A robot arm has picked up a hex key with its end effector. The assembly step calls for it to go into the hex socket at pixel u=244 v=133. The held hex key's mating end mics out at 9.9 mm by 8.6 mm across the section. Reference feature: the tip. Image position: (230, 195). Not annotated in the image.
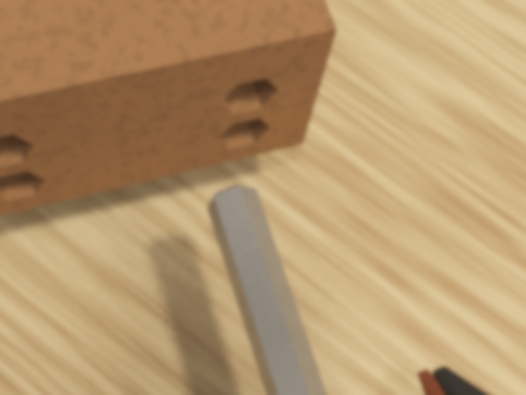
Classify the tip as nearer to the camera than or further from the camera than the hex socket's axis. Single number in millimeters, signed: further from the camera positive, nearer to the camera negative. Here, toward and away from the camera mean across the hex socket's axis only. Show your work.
Tip at (230, 195), hex socket at (244, 133)
Gap along the axis ≈ 12.4 mm
Pushed straight in, it lands at (211, 138)
Its miss has a component of 6.6 px nearer to the camera
Scale that way ≈ 2.5 px/mm
Offset = 6.6 / 2.5 = 2.6 mm
Final answer: -2.6
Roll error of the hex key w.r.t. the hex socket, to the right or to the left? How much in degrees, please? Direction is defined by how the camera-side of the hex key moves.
left, 17°
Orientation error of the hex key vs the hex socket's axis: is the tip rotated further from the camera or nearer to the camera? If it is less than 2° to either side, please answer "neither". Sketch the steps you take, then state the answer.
Tip at (230, 195)
30 mm back along its center line: (280, 346)
If it were straight, that would be at (280, 346)
The difference has a component of 0.0 px further from the camera
At about 1.28 px/mm, that's 0.0 / 1.28 = 0.0 mm
Its rear end leans asin(0.0 / 30) = 0° that way
Final answer: neither
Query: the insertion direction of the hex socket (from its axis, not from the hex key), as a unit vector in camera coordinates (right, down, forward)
[-0.29, -0.91, 0.30]
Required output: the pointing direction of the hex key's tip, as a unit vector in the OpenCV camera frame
[-0.29, -0.91, 0.30]
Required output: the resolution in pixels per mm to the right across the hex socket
5.2
